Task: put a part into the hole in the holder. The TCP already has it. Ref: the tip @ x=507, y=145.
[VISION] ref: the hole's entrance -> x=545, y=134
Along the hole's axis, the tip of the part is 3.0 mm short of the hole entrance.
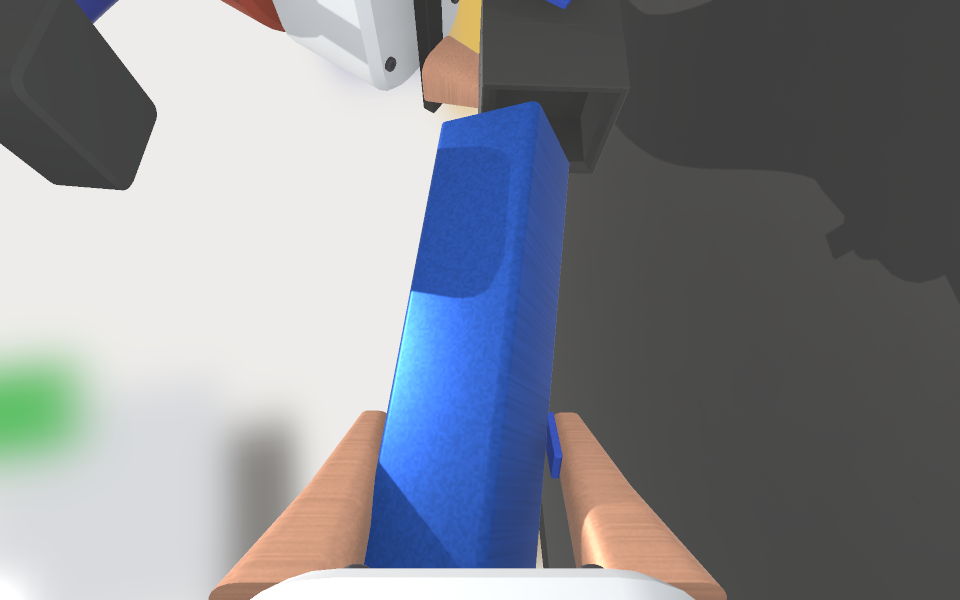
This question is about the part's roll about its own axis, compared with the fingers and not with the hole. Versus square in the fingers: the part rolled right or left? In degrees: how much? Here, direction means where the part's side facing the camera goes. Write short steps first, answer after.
Across its tip, its midline runs from x=463, y=154 to x=556, y=136
Square in the fingers, that would run from x=457, y=139 to x=557, y=152
So it's rolled about 28° left
Answer: 28 deg left
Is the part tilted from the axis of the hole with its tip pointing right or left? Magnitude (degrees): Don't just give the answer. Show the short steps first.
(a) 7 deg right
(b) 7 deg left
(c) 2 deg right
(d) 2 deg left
Tip at x=507, y=145
50 mm back along its center line: x=486, y=303
If it were straight, that would be at x=510, y=304
The difference has a component of 23.9 px left
At about 3.81 px/mm, that's 23.9 / 3.81 = 6.3 mm
Its back end leans asin(6.3 / 50) = 7° that way, so its tip points right
Answer: a
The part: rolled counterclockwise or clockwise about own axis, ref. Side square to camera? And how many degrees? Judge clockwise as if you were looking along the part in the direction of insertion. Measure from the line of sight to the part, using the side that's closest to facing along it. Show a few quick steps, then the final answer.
Across its tip, its midline runs from x=463, y=154 to x=556, y=136
Square to the camera, that would run from x=457, y=139 to x=557, y=152
So it's rolled about 28° counterclockwise
Answer: 28 deg counterclockwise
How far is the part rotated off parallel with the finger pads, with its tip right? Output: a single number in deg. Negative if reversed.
7
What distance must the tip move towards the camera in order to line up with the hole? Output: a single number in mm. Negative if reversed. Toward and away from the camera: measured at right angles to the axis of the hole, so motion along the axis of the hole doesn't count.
0.1
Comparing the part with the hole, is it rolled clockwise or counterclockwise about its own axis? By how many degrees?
28 deg counterclockwise
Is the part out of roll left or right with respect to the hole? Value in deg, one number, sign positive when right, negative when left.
-28
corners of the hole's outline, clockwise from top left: x=496, y=95, x=610, y=98, x=584, y=166, x=490, y=164
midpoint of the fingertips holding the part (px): x=470, y=421
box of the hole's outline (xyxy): [490, 95, 610, 166]
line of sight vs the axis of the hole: 52 deg
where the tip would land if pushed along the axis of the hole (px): x=507, y=137
